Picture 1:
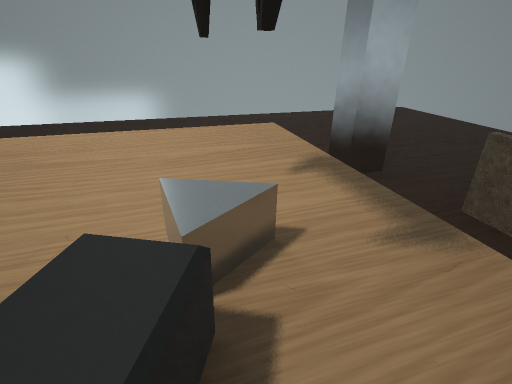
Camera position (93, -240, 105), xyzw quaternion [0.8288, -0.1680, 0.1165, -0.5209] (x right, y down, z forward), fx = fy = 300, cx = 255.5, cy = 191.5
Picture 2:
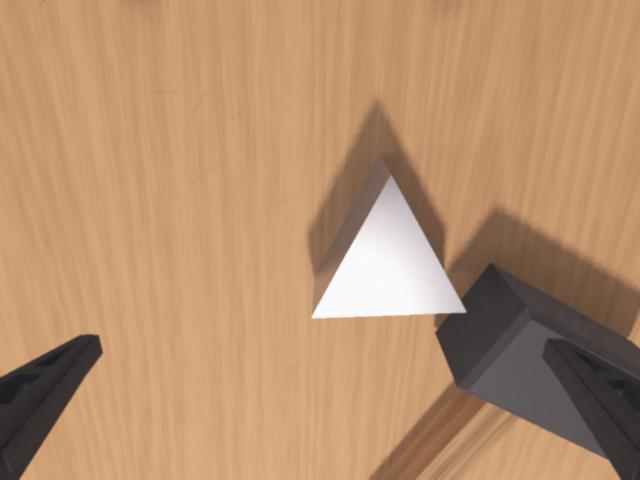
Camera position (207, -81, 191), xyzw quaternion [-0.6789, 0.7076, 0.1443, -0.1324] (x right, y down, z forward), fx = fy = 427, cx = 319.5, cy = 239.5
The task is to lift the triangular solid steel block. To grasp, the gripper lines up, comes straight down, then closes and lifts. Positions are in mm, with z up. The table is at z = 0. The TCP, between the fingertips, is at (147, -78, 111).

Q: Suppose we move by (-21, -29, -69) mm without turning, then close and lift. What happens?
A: The fingers miss it, and close on air.
